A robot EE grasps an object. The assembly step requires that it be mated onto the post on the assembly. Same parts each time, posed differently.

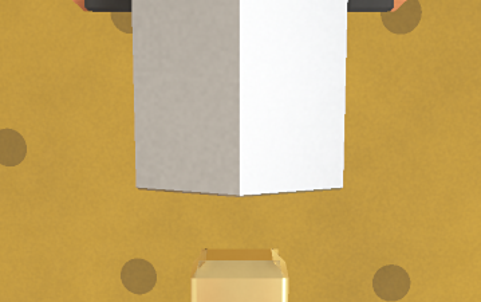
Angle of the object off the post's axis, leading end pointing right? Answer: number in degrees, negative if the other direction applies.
0.0
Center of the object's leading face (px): [239, 182]
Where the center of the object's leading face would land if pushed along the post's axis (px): [239, 254]
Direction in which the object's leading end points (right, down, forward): [0.00, 0.96, 0.29]

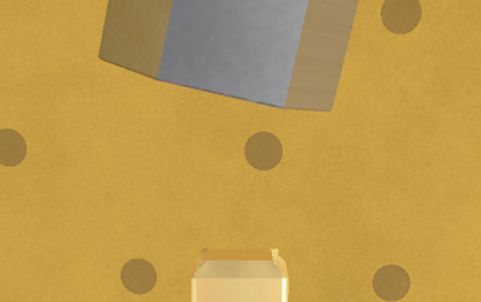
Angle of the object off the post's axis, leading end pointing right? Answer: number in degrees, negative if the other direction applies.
-12.7
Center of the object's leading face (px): [215, 86]
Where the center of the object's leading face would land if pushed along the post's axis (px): [216, 260]
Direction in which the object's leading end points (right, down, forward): [-0.22, 0.93, 0.30]

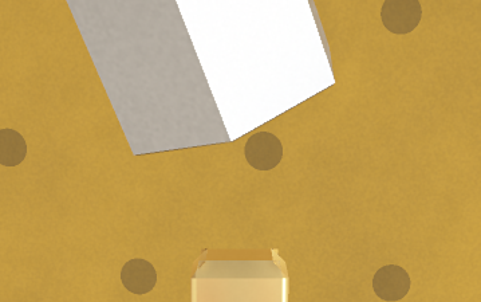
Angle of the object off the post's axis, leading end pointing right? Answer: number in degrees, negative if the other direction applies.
20.6
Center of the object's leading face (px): [234, 101]
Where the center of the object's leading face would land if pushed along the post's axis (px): [234, 259]
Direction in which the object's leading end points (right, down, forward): [0.35, 0.80, 0.49]

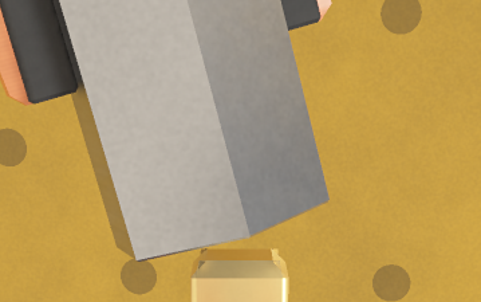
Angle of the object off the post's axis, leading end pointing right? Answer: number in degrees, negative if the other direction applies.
15.1
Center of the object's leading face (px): [220, 226]
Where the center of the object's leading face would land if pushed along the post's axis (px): [220, 257]
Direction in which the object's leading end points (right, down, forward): [0.26, 0.92, 0.30]

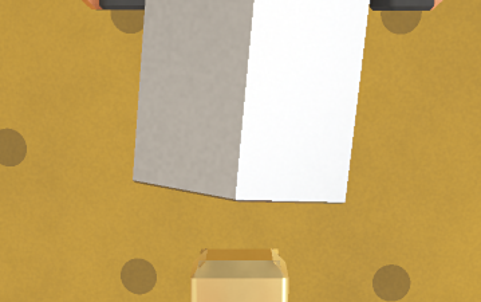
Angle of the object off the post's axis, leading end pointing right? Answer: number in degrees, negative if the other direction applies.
-5.5
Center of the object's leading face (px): [241, 185]
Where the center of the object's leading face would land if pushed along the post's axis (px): [241, 261]
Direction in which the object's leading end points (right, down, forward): [-0.10, 0.95, 0.30]

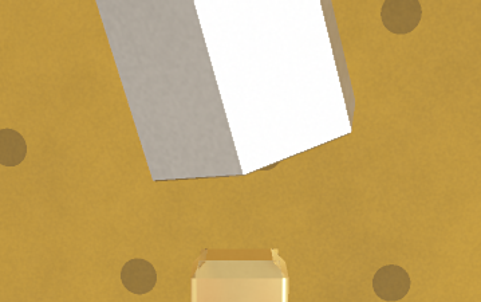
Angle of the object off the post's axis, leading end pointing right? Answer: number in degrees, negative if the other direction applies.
15.7
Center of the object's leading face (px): [256, 142]
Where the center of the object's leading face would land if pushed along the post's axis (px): [256, 253]
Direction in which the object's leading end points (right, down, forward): [0.27, 0.87, 0.42]

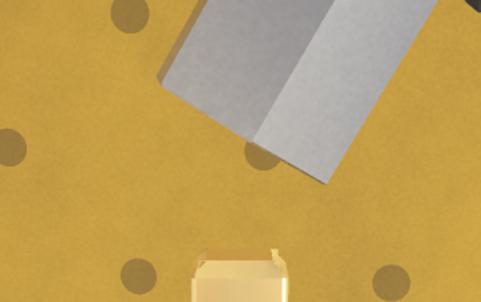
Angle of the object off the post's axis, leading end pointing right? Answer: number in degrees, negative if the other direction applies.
-30.9
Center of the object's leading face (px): [238, 131]
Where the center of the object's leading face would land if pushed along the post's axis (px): [238, 239]
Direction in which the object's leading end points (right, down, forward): [-0.51, 0.83, 0.22]

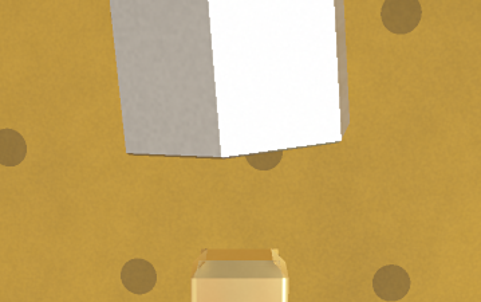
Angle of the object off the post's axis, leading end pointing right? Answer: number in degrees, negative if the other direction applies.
4.6
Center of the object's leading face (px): [241, 139]
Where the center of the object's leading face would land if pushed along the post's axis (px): [241, 264]
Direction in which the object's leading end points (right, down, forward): [0.08, 0.94, 0.34]
